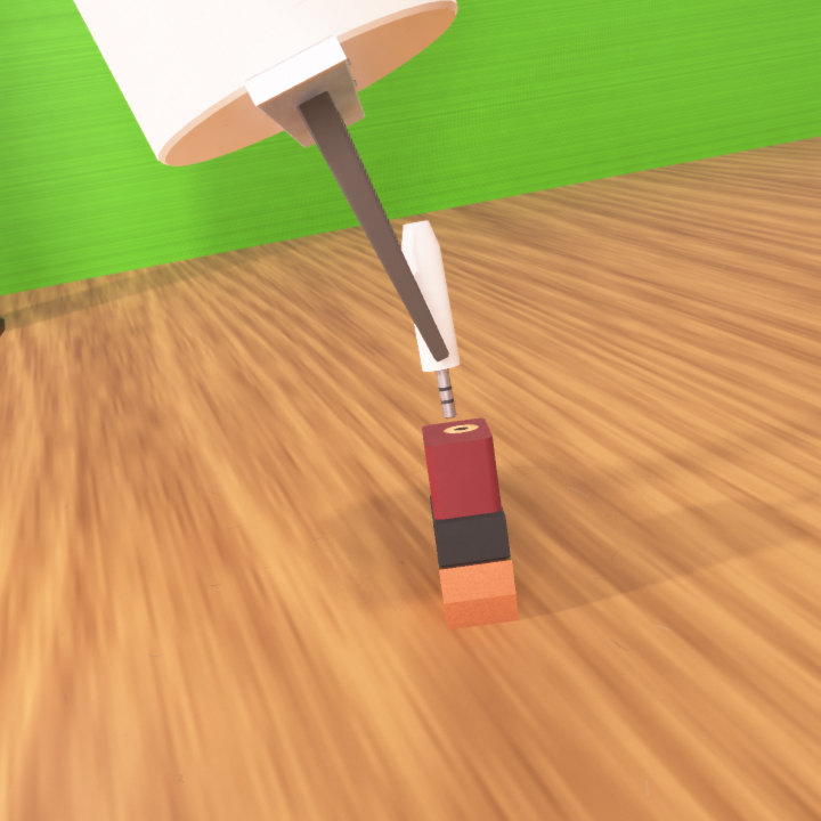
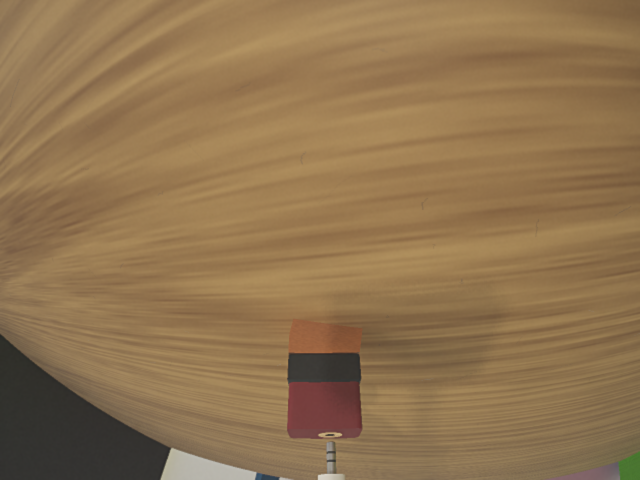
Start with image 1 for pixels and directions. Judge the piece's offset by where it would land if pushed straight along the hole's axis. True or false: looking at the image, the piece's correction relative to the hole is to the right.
True
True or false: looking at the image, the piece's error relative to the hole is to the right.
False
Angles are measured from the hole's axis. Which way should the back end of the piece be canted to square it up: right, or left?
It should be canted right.
